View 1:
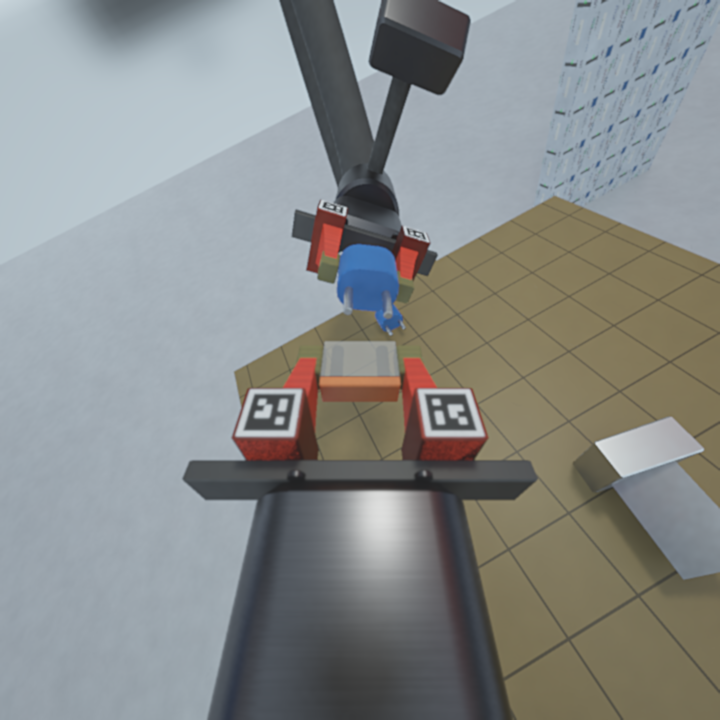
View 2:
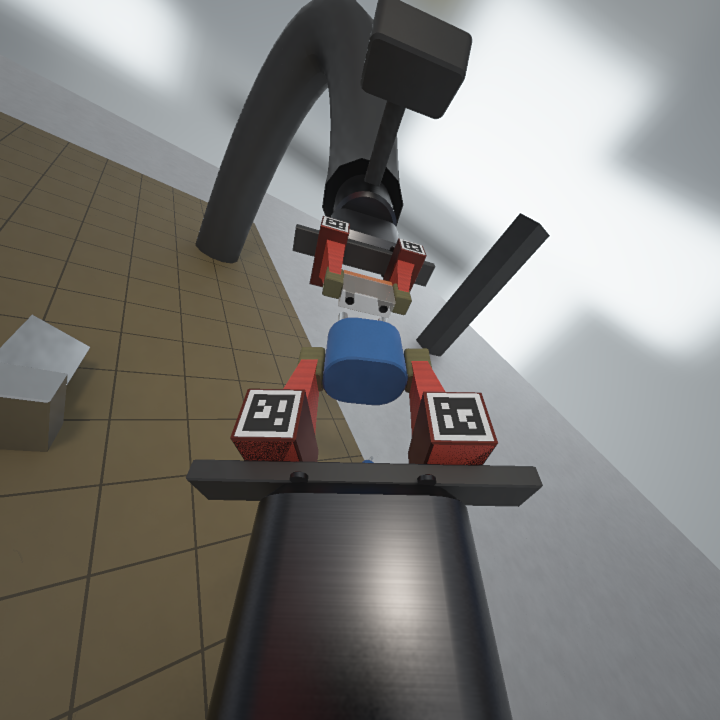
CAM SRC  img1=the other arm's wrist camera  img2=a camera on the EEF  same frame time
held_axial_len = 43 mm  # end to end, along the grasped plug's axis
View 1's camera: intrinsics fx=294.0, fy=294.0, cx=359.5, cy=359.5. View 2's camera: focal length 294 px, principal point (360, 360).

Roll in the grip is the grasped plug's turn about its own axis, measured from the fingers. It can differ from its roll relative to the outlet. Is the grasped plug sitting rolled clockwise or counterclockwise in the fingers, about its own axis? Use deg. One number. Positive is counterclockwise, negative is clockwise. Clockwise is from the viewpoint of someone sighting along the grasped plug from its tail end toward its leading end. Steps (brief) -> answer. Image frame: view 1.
Across its leading end, its midline runs from (343, 311) to (392, 316)
Square in the fingers, that would run from (344, 308) to (391, 319)
So it's rolled about 9° clockwise
Answer: -9
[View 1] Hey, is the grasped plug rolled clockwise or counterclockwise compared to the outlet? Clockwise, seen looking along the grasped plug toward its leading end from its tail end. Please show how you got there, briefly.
Across its leading end, its midline runs from (343, 311) to (392, 316)
Matched to the outlet, that would run from (343, 313) to (392, 313)
So it's rolled about 7° counterclockwise
Answer: Counterclockwise
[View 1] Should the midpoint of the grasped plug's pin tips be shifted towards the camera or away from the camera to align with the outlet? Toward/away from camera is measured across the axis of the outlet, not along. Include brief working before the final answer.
View 1: leading end at (368, 313), outlet at (359, 349)
View 2: leading end at (362, 317), outlet at (366, 305)
Let g be the gap along the axis, d the offset away from view 1's camera, and s the offset to the right in view 1
s ≈ 3.9 mm
In view 1 it looks 16.6 mm out along the axis: 0.7 g - 0.71 d + 0.02 s = 16.6
In view 2 it looks 5.8 mm out along the axis: 0.54 g + 0.79 d - 0.3 s = 5.8
Solving: g = 19.2 mm, d = -4.3 mm
Answer: Away
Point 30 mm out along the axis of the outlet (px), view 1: (359, 307)
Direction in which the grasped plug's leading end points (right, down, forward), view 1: [0.00, 0.73, -0.69]
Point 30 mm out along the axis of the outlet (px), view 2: (368, 340)
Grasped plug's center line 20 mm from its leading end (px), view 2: (363, 344)
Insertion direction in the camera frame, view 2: [-0.01, -0.68, 0.73]
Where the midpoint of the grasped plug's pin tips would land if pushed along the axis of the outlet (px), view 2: (362, 296)
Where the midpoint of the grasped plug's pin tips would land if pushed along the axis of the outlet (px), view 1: (369, 342)
